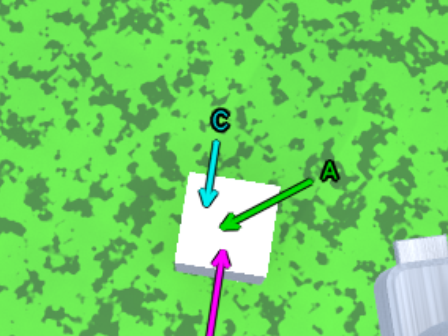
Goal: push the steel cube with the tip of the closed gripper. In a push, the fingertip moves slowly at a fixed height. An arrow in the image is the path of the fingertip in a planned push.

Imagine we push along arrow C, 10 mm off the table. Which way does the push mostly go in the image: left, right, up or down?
down

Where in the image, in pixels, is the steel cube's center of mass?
(226, 230)

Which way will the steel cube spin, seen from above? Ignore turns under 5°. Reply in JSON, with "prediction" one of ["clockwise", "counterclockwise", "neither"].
{"prediction": "counterclockwise"}
